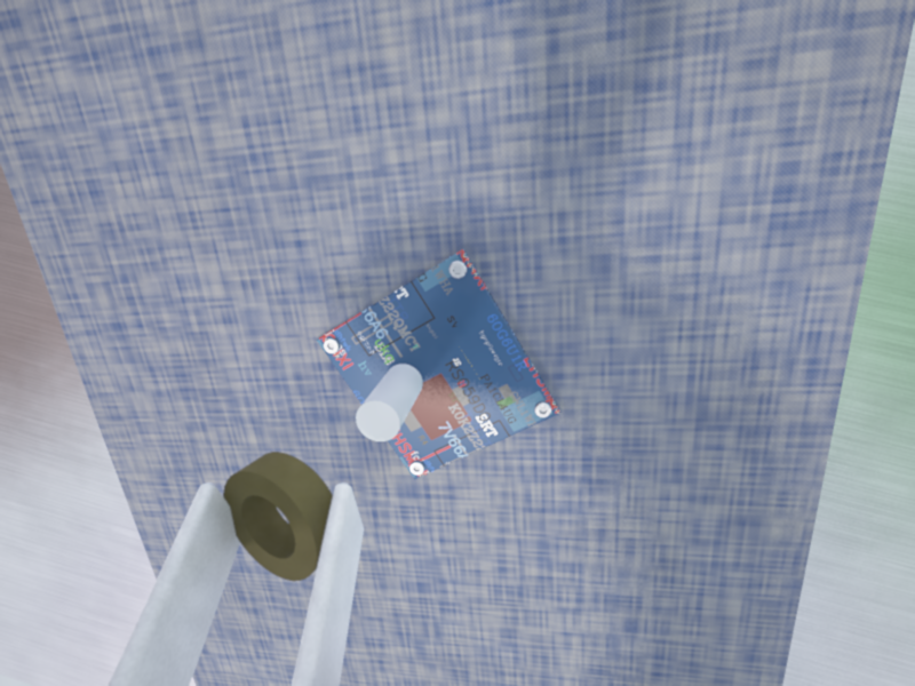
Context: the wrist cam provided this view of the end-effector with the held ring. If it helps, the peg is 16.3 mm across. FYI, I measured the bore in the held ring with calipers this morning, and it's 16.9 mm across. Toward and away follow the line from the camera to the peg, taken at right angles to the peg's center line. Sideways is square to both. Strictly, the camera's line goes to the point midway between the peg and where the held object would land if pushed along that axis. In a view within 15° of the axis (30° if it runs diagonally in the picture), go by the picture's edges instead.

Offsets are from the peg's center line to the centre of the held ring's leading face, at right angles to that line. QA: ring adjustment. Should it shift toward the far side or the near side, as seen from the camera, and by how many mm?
Far side, 3 mm
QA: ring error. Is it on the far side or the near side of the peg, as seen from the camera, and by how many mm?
Near side, 3 mm
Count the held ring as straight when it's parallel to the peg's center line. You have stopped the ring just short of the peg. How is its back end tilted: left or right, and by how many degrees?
Left, 14°
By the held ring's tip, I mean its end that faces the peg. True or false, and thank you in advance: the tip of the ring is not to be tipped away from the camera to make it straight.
False
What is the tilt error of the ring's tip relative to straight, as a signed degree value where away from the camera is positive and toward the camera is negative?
-11°
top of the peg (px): [377, 421]
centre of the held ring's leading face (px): [296, 504]
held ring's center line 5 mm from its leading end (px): [280, 516]
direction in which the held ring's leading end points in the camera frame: [0.45, -0.31, 0.84]
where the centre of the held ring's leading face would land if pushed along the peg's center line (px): [369, 406]
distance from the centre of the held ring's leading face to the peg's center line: 6 mm
